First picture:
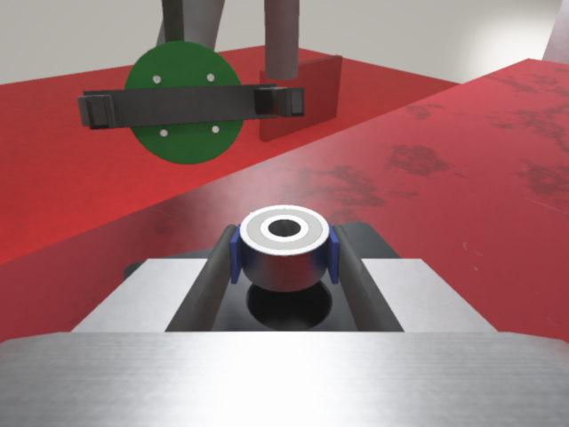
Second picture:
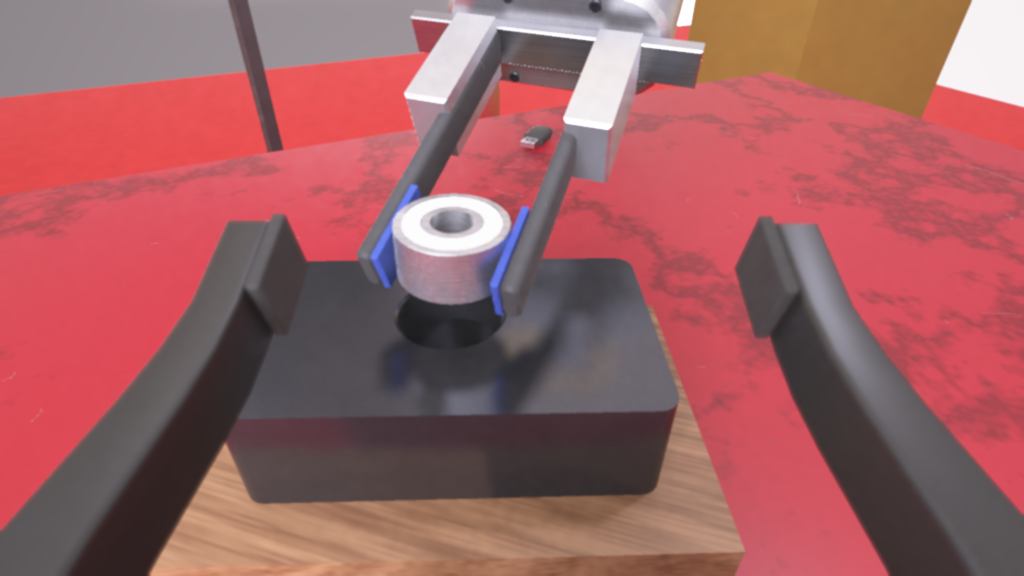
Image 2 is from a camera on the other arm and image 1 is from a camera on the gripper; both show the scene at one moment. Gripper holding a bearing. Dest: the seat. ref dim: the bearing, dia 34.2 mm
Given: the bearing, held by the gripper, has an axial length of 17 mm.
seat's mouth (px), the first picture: (289, 298)
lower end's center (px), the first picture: (284, 262)
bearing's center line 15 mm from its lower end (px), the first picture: (284, 231)
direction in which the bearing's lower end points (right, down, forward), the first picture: [0.00, 0.85, 0.52]
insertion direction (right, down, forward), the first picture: [-0.04, 0.84, 0.54]
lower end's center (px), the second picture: (454, 268)
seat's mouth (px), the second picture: (450, 311)
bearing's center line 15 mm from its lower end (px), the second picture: (452, 227)
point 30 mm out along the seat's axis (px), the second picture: (445, 232)
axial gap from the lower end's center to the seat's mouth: 18 mm
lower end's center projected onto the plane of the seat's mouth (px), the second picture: (457, 315)
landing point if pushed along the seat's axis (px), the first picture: (282, 296)

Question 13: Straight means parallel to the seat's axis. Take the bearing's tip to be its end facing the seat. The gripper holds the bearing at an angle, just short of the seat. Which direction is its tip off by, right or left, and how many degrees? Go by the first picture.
Right, 2 degrees

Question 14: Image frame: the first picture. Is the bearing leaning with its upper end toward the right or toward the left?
Its upper end is leaning toward the left.

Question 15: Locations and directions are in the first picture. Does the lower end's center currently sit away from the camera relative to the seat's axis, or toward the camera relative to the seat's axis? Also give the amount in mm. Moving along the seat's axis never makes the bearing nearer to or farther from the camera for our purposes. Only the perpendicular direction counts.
away, 1 mm

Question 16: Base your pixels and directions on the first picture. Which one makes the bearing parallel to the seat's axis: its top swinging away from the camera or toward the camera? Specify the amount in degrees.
toward, 1°
